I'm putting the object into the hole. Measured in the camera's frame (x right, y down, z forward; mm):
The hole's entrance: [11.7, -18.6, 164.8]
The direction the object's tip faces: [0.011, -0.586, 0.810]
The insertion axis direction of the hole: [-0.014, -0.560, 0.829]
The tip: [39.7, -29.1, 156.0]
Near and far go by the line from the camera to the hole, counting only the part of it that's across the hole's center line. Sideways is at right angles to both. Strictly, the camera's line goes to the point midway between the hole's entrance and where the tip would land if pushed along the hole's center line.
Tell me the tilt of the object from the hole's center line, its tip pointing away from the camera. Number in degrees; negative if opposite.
-1.2
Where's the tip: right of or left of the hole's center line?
right
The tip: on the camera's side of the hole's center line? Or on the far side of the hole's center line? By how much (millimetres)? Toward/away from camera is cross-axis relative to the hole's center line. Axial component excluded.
camera's side, 2.3 mm
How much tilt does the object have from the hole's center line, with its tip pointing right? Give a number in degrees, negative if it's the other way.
2.0
